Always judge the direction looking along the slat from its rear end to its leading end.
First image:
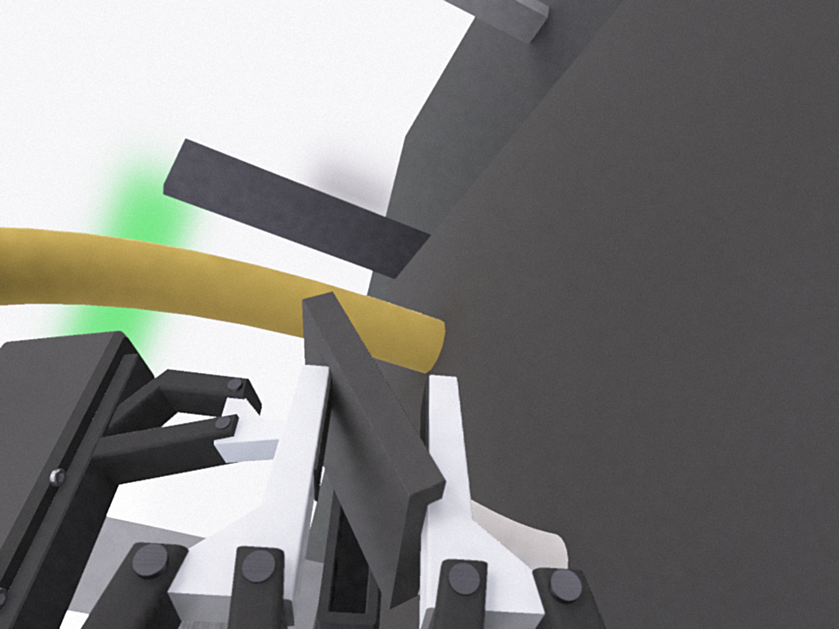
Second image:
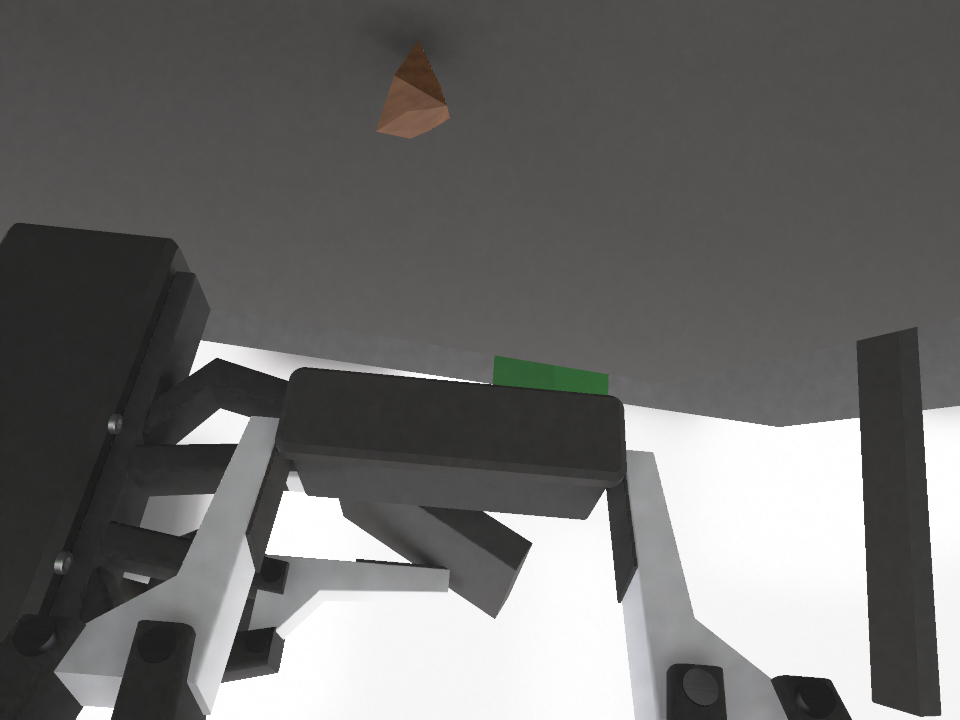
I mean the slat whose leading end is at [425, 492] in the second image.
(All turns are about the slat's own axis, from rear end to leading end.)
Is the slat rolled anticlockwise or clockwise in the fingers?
Anticlockwise
